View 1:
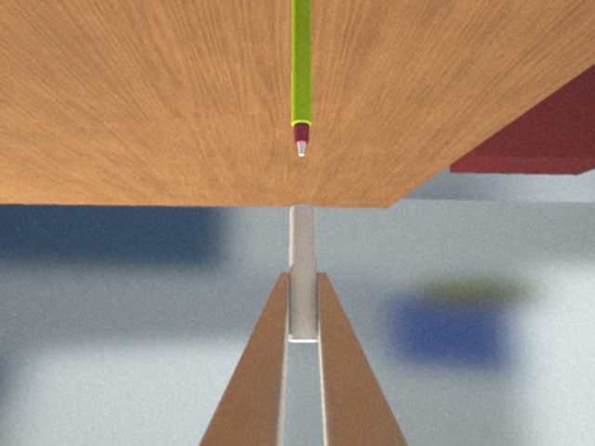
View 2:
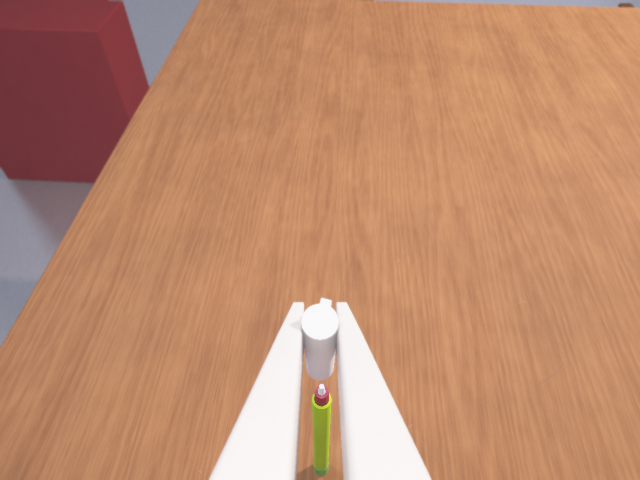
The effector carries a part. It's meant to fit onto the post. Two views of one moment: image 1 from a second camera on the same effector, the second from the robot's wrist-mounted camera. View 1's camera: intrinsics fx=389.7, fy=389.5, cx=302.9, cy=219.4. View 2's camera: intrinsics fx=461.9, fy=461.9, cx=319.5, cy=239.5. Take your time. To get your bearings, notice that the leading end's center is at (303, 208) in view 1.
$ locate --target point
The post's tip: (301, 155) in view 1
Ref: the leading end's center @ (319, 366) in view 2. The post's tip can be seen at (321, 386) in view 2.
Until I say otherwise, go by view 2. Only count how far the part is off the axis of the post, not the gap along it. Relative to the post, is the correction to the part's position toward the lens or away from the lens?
Away from the lens
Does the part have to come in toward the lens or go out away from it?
out
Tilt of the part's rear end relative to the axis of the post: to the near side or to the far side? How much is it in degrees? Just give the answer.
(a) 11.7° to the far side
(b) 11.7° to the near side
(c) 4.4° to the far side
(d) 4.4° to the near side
b
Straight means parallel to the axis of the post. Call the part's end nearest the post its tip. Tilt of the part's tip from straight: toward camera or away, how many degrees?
Away, 11.7°
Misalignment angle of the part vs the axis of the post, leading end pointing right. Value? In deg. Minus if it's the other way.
-0.1
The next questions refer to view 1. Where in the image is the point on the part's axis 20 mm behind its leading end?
(303, 258)
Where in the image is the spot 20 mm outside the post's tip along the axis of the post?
(301, 203)
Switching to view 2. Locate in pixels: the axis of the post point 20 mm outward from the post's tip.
(321, 363)
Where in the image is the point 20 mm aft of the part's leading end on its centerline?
(320, 351)
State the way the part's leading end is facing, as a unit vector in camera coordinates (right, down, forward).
[0.00, 0.49, 0.87]
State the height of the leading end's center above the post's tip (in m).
0.0221 m
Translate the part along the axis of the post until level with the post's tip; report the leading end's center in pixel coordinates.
(319, 391)
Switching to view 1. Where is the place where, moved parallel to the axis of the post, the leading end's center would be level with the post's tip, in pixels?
(303, 153)
